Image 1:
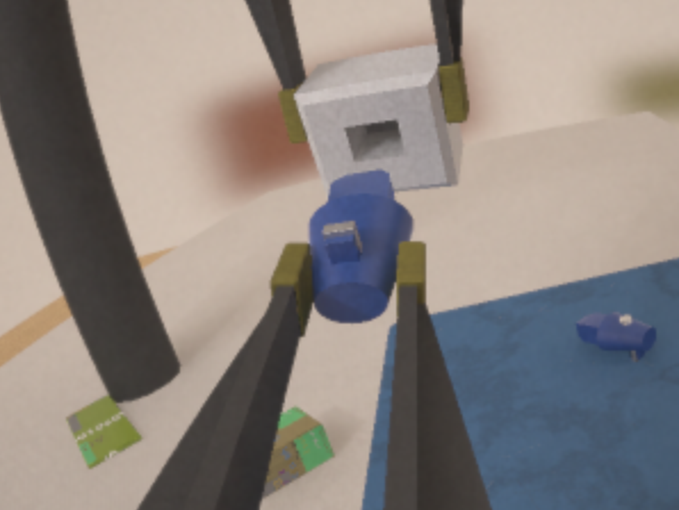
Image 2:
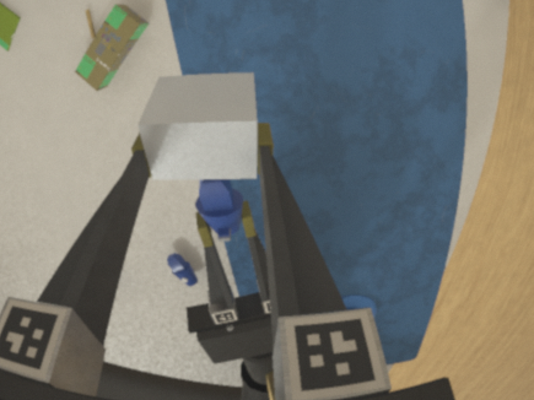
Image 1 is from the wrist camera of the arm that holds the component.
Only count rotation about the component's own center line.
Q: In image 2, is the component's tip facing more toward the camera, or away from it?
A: toward
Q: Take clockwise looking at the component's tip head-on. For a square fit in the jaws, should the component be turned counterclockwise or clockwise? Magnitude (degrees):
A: counterclockwise, 9°
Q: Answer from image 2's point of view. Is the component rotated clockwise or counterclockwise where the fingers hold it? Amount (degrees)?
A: clockwise, 9°
